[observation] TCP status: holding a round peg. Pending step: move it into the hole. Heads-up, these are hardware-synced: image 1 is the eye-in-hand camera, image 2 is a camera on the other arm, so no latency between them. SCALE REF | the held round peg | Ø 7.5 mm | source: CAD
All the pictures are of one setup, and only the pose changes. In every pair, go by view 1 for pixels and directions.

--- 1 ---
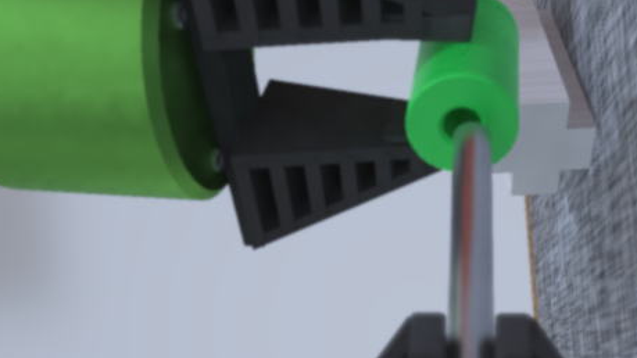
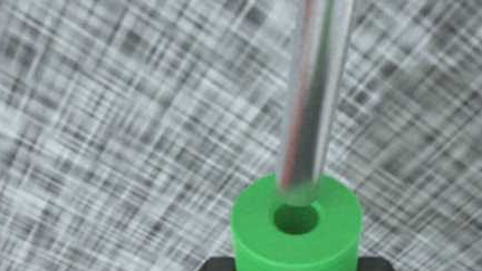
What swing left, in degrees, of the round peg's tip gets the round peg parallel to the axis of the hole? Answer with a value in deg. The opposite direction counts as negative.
-2

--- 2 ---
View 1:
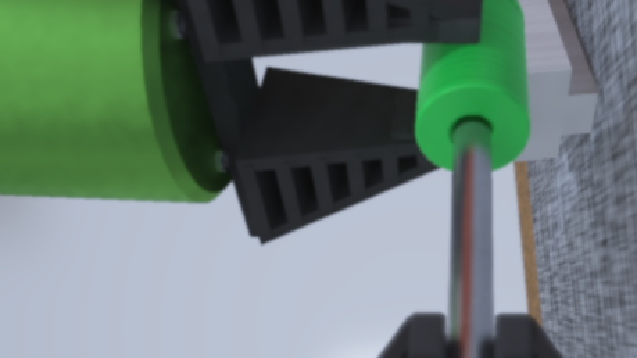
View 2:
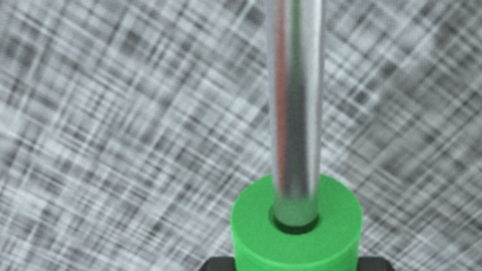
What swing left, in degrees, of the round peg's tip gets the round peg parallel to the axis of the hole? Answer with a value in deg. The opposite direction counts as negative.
0
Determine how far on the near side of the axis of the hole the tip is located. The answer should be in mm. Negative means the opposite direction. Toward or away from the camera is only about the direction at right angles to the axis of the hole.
0.0
